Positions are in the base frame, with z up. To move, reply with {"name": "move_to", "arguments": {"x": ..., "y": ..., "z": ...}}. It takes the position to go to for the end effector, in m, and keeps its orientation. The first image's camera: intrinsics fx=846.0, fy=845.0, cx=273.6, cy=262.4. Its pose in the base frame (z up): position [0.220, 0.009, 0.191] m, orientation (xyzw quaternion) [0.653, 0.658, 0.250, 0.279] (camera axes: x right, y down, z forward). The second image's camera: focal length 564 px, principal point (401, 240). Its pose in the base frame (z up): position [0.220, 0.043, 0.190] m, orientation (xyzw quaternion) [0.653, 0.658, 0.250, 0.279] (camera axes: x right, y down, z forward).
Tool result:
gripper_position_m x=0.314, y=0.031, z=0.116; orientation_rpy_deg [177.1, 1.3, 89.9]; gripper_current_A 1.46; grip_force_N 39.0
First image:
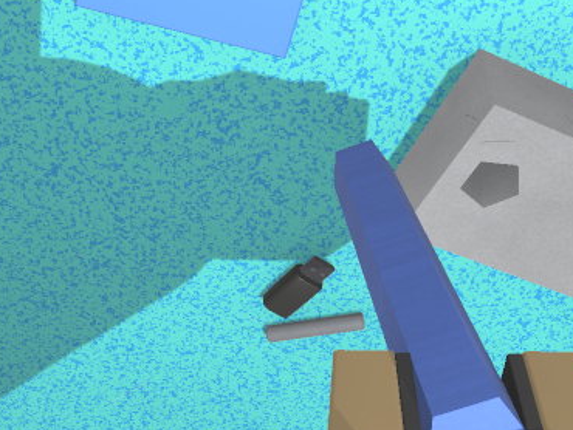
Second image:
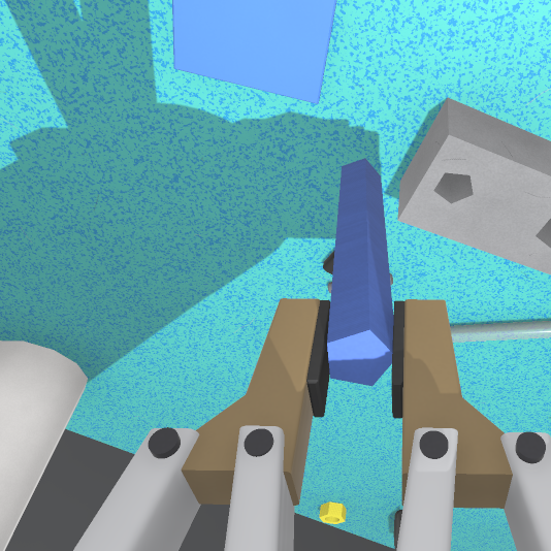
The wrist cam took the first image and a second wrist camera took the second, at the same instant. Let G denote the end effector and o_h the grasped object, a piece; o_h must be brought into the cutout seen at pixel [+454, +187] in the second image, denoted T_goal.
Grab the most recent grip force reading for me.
39.0 N

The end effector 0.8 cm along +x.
{"name": "move_to", "arguments": {"x": 0.322, "y": 0.031, "z": 0.116}}

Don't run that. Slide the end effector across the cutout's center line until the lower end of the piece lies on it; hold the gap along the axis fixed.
{"name": "move_to", "arguments": {"x": 0.326, "y": 0.064, "z": 0.116}}
